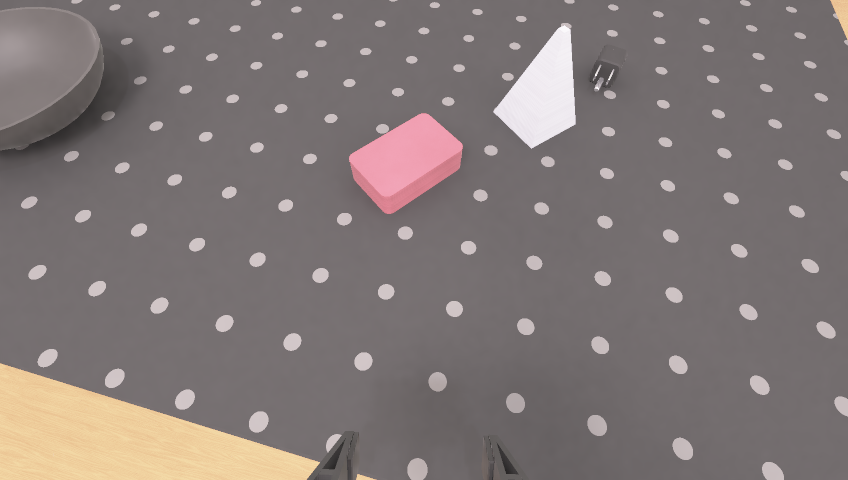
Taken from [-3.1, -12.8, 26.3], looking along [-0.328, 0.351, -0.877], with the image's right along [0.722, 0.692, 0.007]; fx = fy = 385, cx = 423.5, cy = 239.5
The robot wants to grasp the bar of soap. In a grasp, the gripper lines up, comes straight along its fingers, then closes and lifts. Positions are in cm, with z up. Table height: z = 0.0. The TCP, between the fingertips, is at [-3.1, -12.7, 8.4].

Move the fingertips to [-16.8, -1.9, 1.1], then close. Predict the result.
It slips out as the fingers close.
